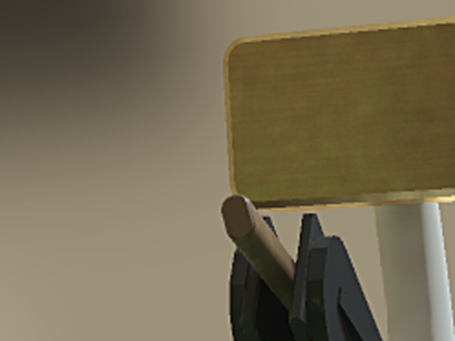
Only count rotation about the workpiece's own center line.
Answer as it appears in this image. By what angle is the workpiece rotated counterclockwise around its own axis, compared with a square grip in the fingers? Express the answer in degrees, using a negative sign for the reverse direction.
17
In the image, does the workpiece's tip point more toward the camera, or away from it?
Toward
